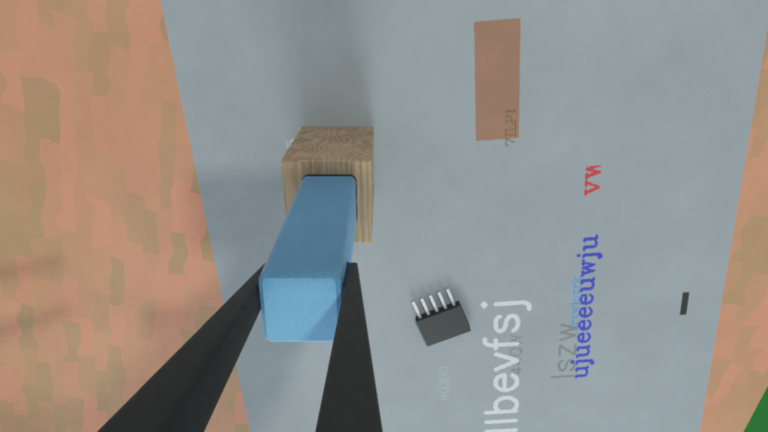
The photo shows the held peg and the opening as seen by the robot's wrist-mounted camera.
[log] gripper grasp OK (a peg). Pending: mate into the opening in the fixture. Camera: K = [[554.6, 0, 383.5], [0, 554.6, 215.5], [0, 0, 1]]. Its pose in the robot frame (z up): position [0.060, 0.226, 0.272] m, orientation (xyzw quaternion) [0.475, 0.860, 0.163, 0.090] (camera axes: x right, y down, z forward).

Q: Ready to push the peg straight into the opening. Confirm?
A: Yes. It's lined up and straight, so push it straight in.
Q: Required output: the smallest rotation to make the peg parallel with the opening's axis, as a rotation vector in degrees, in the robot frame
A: [0, 0, 0]
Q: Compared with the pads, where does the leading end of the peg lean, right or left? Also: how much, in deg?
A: 0 degrees
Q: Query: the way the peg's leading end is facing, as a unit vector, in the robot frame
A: [0.00, 0.00, -1.00]
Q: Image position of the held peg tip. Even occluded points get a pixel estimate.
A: (329, 200)
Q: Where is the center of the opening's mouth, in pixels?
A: (329, 200)
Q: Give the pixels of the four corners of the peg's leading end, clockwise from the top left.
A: (305, 178), (352, 178), (353, 222), (307, 222)
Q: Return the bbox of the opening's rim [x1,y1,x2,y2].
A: [301, 174, 357, 225]
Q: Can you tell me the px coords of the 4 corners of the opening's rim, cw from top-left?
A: (301, 174), (356, 174), (357, 225), (304, 225)
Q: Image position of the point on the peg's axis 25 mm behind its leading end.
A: (323, 224)
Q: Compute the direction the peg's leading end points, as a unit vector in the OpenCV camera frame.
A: [0.00, -0.37, 0.93]
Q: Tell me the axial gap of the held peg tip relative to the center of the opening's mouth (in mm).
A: 0.2
